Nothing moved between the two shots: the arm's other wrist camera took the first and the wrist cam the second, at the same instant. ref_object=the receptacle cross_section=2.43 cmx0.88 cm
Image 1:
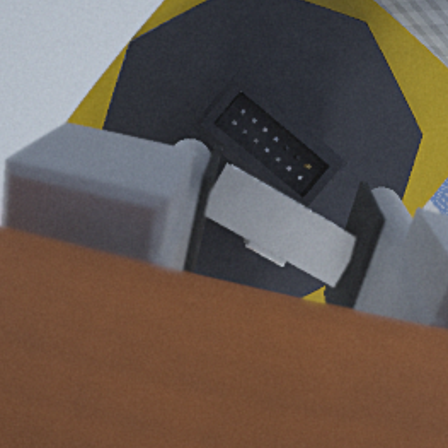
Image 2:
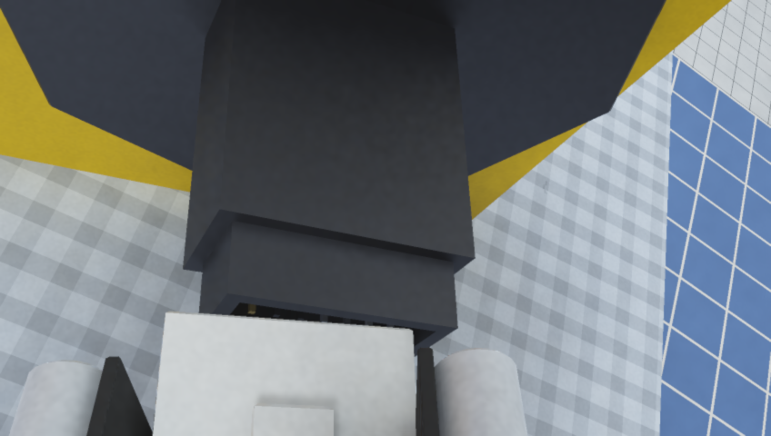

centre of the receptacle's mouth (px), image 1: (272, 144)
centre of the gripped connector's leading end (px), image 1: (274, 213)
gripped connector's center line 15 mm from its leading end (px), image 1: (279, 223)
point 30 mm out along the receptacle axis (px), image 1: (284, 141)
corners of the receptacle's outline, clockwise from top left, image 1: (240, 90), (330, 166), (303, 198), (213, 123)
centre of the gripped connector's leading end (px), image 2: (286, 334)
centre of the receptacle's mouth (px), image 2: (328, 330)
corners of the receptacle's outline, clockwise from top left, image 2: (239, 302), (436, 331), (403, 354), (217, 329)
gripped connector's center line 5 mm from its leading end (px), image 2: (285, 382)
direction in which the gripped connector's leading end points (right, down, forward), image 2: [-0.03, -0.88, 0.47]
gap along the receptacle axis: 5 mm
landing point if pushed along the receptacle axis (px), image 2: (288, 286)
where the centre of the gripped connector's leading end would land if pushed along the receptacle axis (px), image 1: (272, 210)

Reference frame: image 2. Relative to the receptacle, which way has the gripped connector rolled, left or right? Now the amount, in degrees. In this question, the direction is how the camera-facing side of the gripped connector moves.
left, 10°

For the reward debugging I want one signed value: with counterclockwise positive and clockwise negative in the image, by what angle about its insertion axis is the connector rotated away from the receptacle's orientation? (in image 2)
10°

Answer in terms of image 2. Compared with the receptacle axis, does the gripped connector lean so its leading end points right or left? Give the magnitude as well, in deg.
0°

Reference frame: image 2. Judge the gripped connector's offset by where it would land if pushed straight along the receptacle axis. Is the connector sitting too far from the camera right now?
No

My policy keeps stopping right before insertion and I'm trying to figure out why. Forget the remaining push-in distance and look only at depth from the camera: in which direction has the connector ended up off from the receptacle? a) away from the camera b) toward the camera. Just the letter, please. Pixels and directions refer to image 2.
b

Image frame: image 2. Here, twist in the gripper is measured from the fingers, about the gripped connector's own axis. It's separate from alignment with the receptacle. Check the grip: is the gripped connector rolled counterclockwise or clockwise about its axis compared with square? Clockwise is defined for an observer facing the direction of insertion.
clockwise
